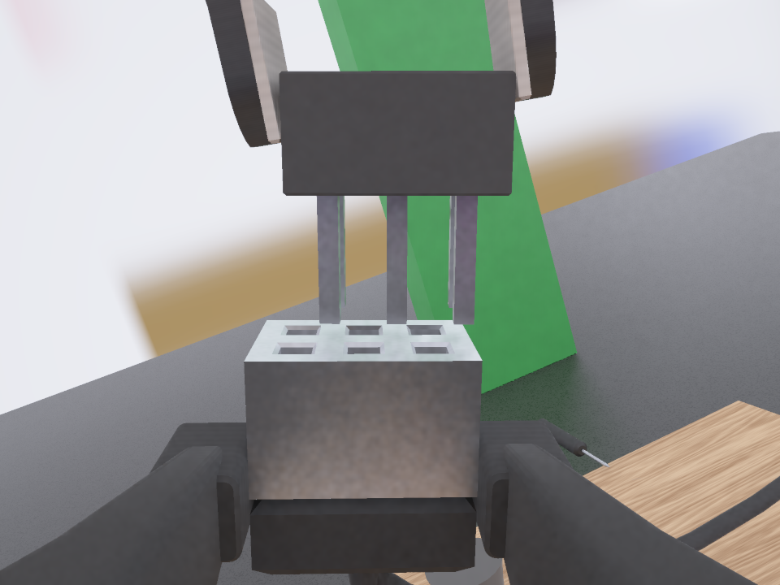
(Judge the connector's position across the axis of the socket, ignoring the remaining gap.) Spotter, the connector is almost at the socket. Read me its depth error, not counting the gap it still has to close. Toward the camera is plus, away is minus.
-3 mm
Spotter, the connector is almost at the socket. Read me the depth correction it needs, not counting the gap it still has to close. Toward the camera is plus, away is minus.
+3 mm
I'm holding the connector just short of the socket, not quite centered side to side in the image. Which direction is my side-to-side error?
Rightward.
